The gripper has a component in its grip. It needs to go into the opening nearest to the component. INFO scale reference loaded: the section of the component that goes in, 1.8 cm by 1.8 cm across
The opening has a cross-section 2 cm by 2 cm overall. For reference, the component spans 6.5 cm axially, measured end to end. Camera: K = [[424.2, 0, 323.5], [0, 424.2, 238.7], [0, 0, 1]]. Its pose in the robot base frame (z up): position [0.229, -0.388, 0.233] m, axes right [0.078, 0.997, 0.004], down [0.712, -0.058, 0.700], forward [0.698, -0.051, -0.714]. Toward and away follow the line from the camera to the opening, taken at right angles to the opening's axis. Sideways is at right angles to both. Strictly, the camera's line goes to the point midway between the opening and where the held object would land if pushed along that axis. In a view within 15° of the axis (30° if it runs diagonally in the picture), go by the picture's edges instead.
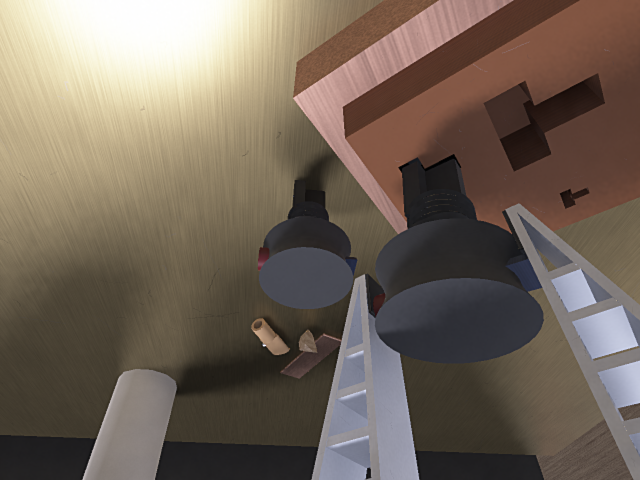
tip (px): x=434, y=173
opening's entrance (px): x=433, y=173
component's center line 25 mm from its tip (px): x=441, y=220
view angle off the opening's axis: 38°
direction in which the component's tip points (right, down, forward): [0.09, -0.74, 0.66]
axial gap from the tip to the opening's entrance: 3 mm
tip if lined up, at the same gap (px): x=434, y=177
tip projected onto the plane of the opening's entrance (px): x=433, y=168

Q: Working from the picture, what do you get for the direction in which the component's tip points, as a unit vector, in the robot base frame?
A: [-0.06, 0.09, -0.99]

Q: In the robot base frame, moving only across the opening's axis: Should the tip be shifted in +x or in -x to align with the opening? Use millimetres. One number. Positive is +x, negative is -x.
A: 2

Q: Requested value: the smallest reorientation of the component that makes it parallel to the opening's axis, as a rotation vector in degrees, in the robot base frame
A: [-5, -3, 0]

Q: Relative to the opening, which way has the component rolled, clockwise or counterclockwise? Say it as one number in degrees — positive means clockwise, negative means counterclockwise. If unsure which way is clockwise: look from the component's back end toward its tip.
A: -2

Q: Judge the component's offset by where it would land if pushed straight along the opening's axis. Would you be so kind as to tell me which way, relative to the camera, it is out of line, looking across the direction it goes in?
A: Toward the camera

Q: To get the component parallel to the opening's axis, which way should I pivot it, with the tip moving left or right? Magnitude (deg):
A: 6° left

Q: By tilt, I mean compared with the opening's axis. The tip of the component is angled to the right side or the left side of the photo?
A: It is angled to the right side.

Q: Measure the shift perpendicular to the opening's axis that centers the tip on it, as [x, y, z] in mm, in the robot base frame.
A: [2.1, 0.2, 0.0]

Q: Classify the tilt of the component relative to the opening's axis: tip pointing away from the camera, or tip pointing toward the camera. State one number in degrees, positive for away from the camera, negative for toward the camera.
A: -1

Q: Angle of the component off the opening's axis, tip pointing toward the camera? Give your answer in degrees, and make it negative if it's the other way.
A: 1
